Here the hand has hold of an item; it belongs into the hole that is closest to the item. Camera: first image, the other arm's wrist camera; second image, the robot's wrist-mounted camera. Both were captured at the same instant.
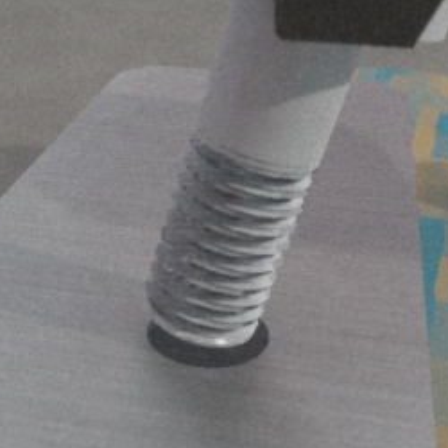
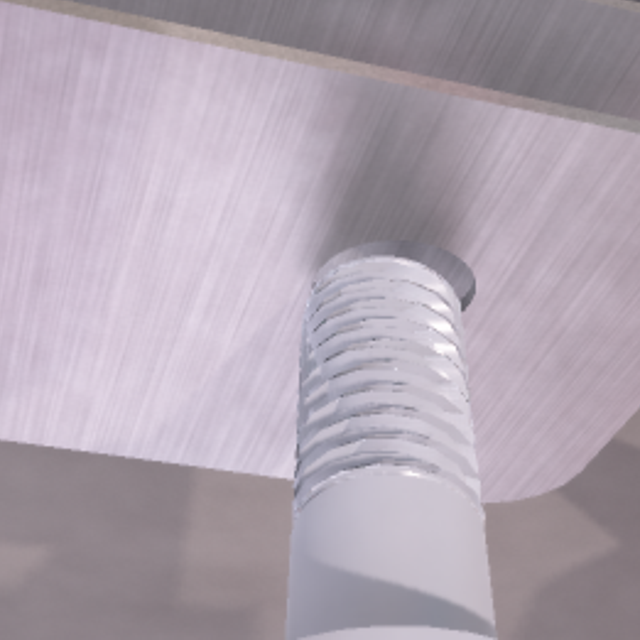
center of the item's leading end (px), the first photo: (197, 315)
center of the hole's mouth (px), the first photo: (207, 332)
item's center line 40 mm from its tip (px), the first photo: (276, 84)
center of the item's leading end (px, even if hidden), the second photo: (381, 313)
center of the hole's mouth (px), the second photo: (394, 289)
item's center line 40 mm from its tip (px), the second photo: (390, 619)
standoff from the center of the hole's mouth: 2.4 mm
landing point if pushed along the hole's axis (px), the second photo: (381, 296)
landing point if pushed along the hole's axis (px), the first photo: (197, 327)
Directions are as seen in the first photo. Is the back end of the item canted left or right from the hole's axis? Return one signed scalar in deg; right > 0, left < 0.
14
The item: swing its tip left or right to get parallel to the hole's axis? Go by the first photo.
right
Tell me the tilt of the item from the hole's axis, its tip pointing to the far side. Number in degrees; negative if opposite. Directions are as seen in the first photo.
-2
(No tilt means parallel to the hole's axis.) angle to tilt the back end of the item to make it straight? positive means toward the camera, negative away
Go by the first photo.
+2°
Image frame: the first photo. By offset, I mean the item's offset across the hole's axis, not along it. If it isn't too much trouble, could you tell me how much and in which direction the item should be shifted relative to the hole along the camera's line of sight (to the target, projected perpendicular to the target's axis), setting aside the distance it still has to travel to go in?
1.3 mm toward the camera
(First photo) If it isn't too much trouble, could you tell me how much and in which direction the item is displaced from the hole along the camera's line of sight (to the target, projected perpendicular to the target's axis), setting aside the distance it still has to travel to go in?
1.3 mm away from the camera
